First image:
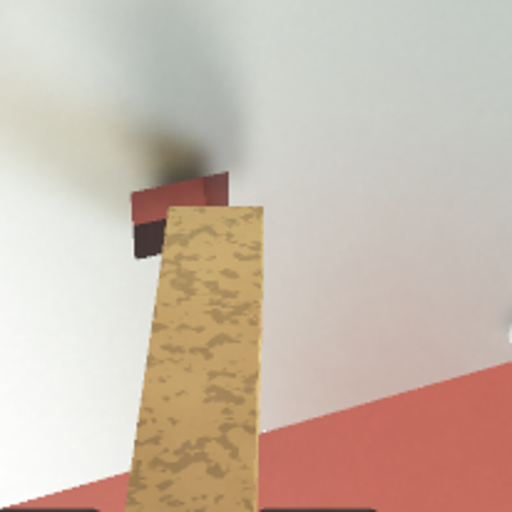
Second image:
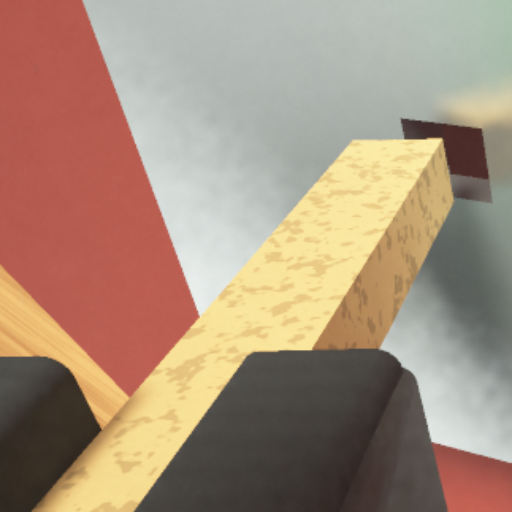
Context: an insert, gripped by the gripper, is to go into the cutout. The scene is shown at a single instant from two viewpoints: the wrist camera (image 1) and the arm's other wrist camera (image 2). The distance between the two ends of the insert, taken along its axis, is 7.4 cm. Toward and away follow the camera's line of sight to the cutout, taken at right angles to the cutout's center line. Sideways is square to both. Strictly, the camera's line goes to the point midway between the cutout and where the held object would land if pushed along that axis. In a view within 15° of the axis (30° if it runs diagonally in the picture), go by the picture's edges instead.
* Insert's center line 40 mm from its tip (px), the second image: [303, 323]

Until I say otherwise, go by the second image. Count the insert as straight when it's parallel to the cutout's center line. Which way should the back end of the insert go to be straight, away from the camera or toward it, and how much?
Away from the camera, 23 degrees.

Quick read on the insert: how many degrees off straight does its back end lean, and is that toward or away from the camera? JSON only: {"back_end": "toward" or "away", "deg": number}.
{"back_end": "toward", "deg": 23}
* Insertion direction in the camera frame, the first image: [-0.43, -0.54, 0.72]

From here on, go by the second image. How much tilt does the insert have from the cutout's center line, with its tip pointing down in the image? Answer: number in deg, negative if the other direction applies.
-11
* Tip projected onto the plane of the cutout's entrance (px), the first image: [198, 212]
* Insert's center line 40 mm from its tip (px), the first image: [199, 443]

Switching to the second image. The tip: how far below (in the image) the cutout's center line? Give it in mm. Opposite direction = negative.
-0.9

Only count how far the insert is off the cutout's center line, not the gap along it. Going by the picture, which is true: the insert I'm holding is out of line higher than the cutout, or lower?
higher
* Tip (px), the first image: [217, 234]

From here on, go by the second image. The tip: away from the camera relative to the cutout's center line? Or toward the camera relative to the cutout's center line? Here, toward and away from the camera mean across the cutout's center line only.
Away
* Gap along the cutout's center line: 5.5 mm
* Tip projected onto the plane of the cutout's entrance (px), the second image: [432, 158]
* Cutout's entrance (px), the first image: [181, 216]
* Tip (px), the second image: [404, 171]
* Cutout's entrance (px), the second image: [446, 161]
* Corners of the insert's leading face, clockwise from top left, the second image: [353, 140], [442, 138], [454, 200], [368, 202]
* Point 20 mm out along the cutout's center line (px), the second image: [336, 211]

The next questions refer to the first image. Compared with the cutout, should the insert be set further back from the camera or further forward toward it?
Further forward

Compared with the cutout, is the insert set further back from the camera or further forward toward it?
Further back

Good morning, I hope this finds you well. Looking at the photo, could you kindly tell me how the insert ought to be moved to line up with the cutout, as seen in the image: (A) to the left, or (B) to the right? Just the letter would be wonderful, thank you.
A

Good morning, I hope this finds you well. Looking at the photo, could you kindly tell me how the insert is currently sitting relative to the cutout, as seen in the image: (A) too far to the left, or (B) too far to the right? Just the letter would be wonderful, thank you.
B
